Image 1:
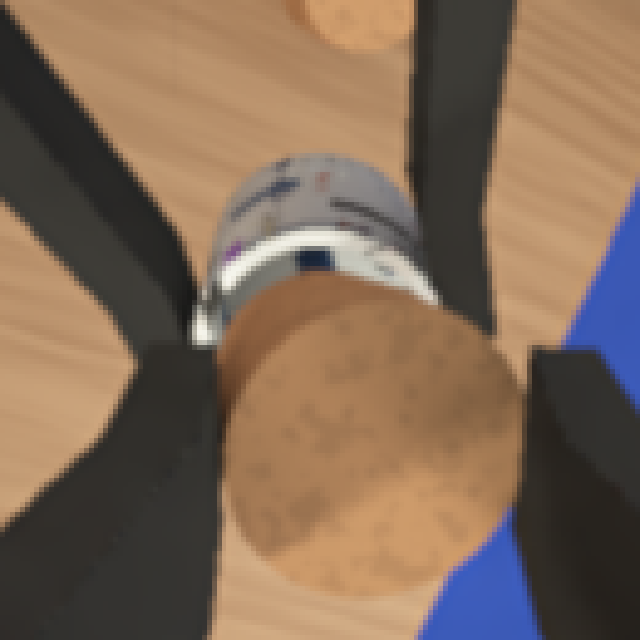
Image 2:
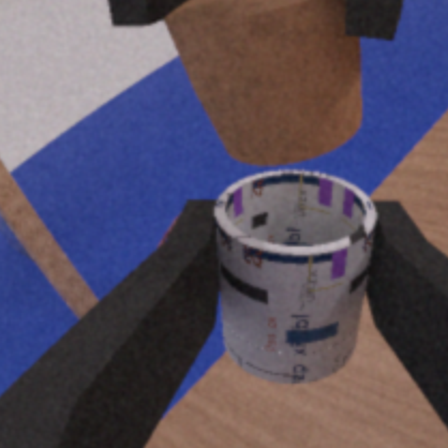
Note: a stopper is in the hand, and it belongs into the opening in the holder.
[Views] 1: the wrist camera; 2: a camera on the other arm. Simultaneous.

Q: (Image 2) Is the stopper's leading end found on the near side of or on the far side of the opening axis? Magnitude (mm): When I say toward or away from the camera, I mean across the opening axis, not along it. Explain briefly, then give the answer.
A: Image 2: leading end at (292, 127), opening at (295, 205)
Image 1: leading end at (320, 376), opening at (319, 349)
Let g be the gap along the axis, d the offset away from image 2's camera, and s the offset to the right in image 2
s ≈ -1.3 mm
In image 2 it looks 16.1 mm out along the axis: 0.86 g + 0.51 d = 16.1
In image 1 it looks 3.5 mm out along the axis: 0.42 g + 0.89 d + 0.17 s = 3.5
Solving: g = 22.6 mm, d = -6.5 mm
Answer: Near side, 6.5 mm
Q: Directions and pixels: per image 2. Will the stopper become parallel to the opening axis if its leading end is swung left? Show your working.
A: Leading end at (292, 127)
20 mm back along its center line: (268, 37)
If it were straight, that would be at (295, 33)
The difference has a component of 25.7 px left
At about 5.29 px/mm, that's 25.7 / 5.29 = 4.9 mm
Its tail end leans asin(4.9 / 20) = 14° that way, so its leading end points right
Answer: Yes
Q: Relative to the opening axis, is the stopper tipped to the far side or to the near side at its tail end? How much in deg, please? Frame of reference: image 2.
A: Near side, 5°
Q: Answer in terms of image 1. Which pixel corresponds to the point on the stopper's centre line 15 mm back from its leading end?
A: (348, 413)
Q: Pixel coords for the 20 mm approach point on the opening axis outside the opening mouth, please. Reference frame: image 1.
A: (320, 411)
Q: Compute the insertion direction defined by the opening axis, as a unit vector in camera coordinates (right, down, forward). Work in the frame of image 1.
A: [-0.03, -0.53, 0.85]
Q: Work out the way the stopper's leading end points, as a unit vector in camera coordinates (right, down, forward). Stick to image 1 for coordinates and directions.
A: [-0.24, -0.39, 0.89]
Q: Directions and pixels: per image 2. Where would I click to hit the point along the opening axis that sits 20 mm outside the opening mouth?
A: (298, 128)
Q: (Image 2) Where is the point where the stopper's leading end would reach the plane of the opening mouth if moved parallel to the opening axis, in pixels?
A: (289, 220)
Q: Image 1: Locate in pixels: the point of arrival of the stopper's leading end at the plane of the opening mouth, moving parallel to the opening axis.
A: (319, 308)
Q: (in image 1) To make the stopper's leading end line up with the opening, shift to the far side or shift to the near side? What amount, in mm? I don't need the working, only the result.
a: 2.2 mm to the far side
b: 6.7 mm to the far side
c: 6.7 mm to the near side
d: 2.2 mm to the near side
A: b
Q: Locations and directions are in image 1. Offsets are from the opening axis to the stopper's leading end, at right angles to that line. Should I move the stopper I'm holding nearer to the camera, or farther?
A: I should move it farther.
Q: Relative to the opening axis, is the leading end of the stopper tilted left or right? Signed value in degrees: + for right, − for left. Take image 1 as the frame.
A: -13
